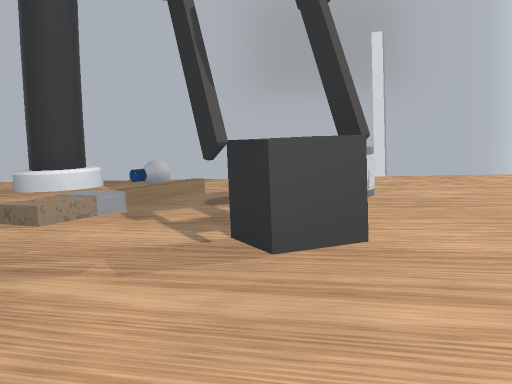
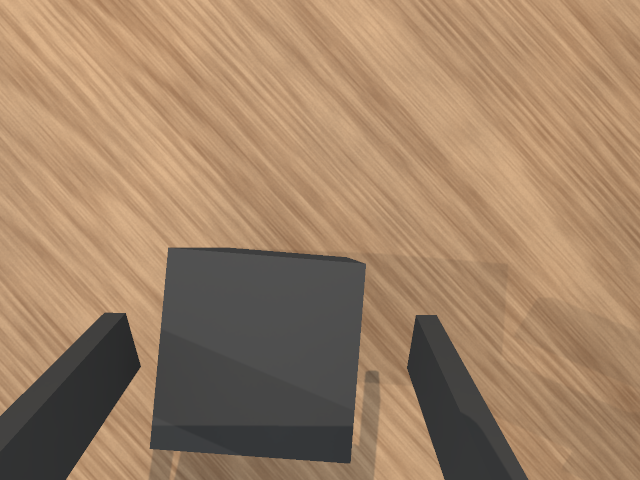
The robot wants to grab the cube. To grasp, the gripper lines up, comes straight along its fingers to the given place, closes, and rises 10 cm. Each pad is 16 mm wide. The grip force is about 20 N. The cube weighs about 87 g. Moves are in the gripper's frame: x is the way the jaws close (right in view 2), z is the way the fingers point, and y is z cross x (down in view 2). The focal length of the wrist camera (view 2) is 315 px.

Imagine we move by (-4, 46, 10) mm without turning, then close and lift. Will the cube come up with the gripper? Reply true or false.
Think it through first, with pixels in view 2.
Open fingertips: (170, 426) and (373, 426)
Their height above the table: 13 mm
Way in: clear.
Between the pads: nothing. They close 3 mm to the side of it.
Answer: false

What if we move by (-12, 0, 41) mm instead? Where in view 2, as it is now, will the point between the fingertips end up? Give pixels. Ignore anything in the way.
(255, 259)
